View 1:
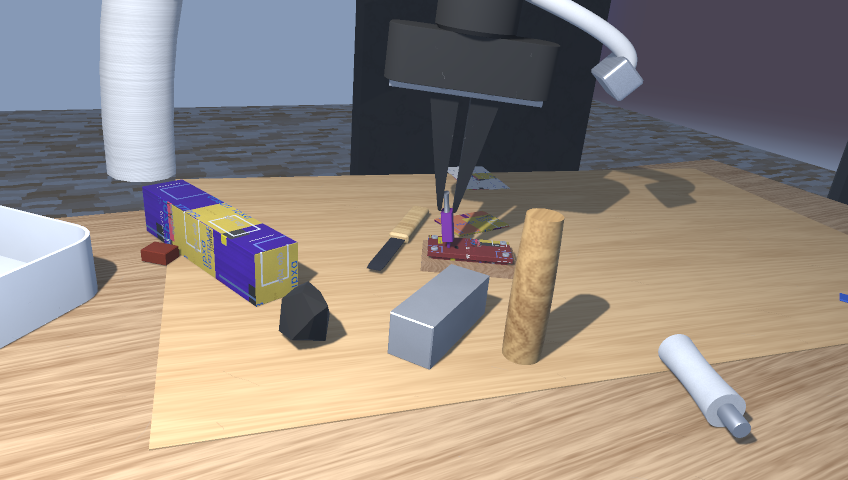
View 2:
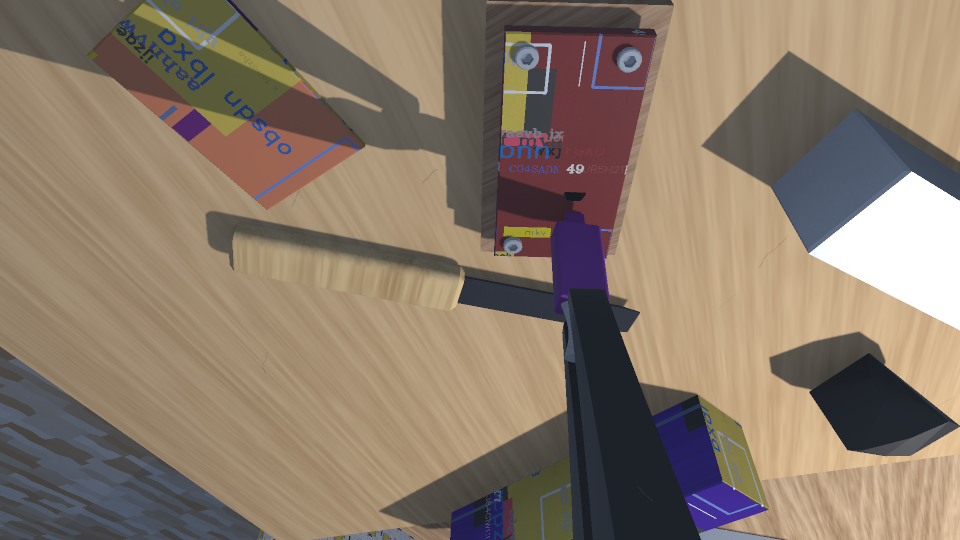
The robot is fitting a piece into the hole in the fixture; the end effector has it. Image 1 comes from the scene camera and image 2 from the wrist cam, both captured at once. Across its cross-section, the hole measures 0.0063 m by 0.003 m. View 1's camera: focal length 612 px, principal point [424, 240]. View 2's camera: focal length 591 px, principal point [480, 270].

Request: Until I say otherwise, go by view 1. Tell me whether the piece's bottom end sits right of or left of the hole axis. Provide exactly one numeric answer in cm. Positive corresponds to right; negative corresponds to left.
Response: -0.66

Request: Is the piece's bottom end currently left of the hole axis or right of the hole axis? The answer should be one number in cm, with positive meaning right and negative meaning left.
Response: -0.66

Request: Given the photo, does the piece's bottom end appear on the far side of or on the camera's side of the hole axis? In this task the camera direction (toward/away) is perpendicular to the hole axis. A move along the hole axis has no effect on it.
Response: camera's side

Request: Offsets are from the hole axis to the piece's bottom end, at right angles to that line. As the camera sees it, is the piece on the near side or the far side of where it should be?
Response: the near side

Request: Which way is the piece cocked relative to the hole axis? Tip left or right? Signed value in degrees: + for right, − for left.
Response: 8.1

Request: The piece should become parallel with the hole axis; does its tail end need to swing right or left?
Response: right

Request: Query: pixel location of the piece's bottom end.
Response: [448, 246]

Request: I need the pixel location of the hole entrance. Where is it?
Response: [456, 247]

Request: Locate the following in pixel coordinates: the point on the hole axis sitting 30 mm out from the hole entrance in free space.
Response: [460, 213]

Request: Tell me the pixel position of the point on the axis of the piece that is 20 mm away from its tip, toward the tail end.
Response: [447, 224]

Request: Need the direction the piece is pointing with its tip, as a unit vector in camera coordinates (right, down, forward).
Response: [0.06, 0.92, 0.38]

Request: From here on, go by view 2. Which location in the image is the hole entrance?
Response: [574, 196]

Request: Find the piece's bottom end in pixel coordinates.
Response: [573, 215]

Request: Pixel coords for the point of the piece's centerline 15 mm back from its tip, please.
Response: [577, 255]

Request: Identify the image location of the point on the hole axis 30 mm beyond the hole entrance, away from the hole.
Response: [586, 269]

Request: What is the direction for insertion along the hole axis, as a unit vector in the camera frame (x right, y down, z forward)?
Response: [0.02, -0.69, 0.72]

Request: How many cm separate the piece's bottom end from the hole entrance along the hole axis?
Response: 0.03 cm

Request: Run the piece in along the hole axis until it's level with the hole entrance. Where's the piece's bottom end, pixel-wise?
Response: [573, 215]

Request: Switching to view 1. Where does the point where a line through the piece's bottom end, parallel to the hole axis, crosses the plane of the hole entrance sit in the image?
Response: [448, 247]
